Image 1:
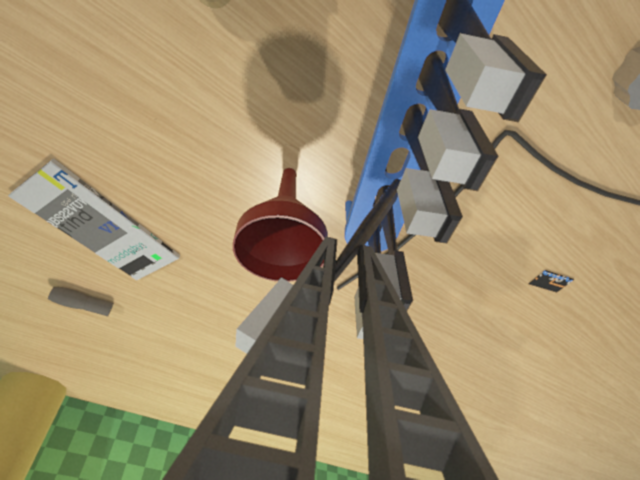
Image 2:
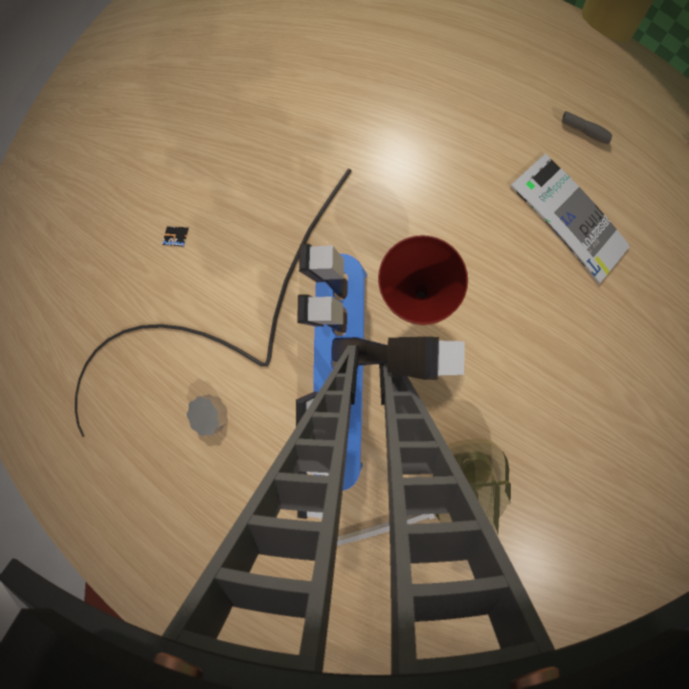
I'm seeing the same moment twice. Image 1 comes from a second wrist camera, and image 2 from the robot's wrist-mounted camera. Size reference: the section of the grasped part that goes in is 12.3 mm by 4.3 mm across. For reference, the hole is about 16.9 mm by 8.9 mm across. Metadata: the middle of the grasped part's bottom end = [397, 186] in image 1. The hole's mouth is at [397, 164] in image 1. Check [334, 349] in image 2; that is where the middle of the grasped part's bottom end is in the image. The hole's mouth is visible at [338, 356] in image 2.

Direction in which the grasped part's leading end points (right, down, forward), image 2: [-0.28, -0.01, 0.96]
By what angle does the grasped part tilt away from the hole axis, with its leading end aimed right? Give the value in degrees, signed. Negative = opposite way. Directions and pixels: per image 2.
-28
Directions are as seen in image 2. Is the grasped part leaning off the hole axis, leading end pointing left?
Yes
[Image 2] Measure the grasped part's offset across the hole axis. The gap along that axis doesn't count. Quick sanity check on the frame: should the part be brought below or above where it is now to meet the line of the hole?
Below
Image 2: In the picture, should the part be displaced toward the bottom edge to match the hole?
Yes
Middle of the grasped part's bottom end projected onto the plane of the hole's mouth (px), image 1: [394, 171]
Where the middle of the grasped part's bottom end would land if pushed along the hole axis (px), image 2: [338, 349]
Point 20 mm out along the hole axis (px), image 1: [403, 191]
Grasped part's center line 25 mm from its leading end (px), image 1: [376, 216]
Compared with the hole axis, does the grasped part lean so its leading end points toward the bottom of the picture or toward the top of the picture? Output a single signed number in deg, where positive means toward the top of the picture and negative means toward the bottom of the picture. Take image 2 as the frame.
1
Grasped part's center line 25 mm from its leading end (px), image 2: [347, 350]
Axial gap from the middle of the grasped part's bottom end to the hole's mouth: 11.0 mm
